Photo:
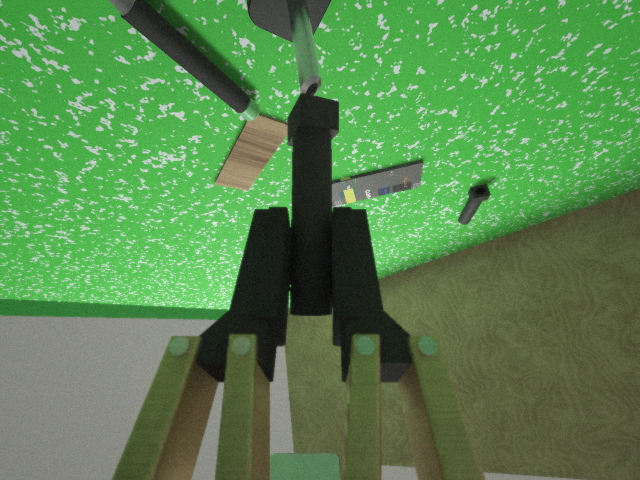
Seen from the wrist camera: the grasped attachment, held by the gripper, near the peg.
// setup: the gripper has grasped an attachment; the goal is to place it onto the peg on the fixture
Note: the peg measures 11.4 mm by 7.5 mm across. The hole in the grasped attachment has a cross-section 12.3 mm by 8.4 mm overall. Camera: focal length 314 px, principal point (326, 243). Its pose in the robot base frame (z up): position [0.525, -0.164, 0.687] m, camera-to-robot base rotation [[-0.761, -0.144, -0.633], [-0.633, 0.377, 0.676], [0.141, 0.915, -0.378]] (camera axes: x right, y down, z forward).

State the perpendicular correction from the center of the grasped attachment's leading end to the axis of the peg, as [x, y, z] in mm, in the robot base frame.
[0.3, -1.6, 0.0]

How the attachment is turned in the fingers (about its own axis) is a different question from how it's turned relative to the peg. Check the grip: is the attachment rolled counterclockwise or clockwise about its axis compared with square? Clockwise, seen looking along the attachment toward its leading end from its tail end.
clockwise

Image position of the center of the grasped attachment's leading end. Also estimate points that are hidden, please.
(312, 109)

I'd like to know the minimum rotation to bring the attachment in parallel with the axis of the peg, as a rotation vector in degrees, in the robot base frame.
[17, 4, 0]

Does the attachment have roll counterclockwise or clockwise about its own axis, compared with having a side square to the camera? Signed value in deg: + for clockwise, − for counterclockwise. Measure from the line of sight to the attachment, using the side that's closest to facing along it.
19

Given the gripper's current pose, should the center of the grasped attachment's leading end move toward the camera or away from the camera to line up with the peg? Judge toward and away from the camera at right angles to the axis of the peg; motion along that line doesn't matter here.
toward

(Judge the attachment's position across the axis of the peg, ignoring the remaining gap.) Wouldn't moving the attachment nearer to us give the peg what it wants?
Yes

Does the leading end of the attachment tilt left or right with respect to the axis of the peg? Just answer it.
right

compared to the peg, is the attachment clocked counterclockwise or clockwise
counterclockwise

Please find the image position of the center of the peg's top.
(311, 90)

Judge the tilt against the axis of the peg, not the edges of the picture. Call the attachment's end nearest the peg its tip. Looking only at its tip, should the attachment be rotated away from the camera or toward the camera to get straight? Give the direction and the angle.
Away from the camera, 14°

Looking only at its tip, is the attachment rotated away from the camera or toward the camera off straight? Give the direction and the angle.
Toward the camera, 14°

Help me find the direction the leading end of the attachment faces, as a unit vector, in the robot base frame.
[0.06, -0.29, -0.96]

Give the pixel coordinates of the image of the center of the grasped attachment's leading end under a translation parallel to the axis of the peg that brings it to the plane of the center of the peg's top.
(309, 94)

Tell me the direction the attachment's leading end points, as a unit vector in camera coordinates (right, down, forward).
[0.00, -0.99, 0.13]

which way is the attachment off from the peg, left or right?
left

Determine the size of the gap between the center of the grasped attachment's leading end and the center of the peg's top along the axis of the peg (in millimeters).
8.3 mm

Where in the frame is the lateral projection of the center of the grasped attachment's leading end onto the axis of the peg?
(314, 106)

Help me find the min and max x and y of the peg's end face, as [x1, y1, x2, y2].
[305, 83, 317, 98]
